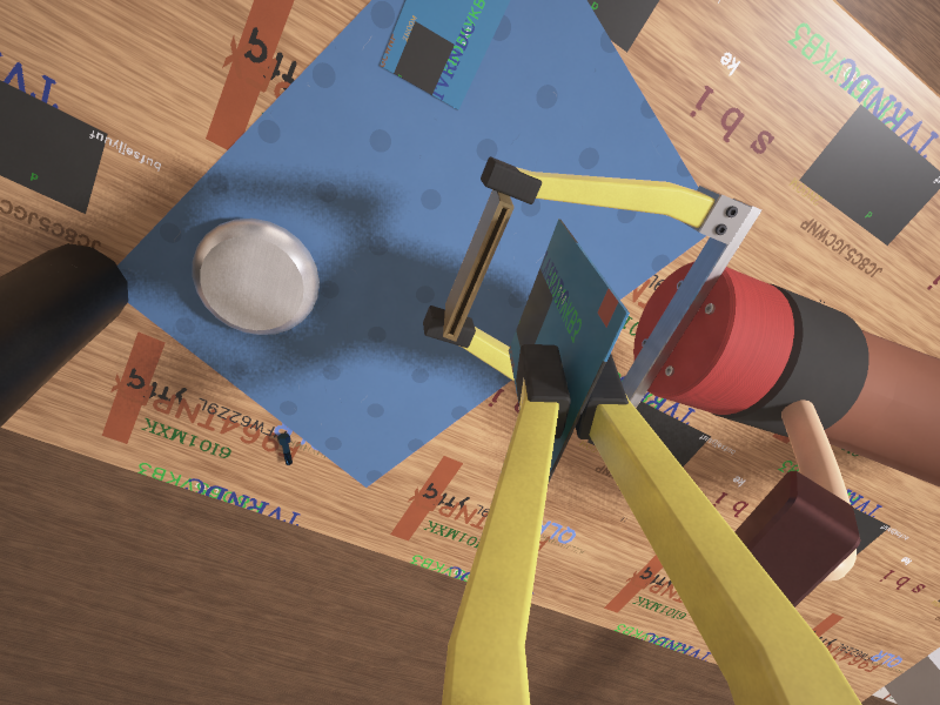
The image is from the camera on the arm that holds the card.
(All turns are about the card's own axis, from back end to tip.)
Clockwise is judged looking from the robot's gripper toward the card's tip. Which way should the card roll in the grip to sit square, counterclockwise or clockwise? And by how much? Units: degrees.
Counterclockwise, 14°
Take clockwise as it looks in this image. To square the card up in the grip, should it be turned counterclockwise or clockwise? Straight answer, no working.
Counterclockwise
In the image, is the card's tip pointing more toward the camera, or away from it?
Away
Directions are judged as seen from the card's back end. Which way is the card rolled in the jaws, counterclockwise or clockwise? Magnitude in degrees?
Clockwise, 14°
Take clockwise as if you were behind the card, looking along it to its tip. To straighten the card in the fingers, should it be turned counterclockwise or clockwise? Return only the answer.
Counterclockwise
